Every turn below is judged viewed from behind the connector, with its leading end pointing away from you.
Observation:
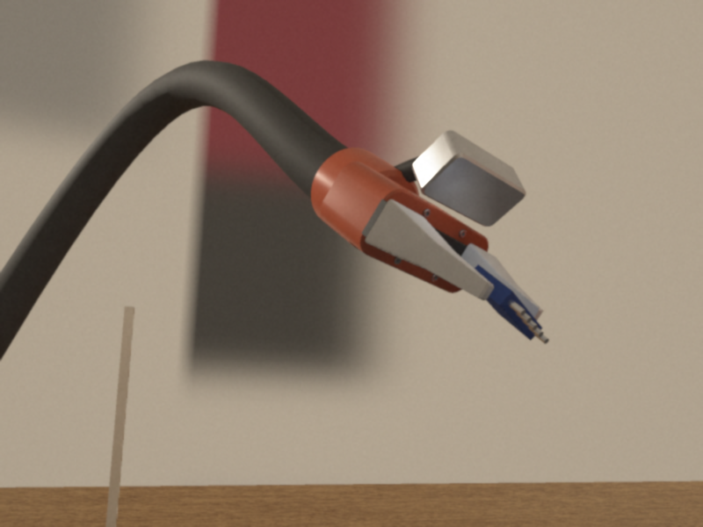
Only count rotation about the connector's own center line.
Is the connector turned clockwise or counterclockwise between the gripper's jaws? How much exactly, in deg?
counterclockwise, 14 deg
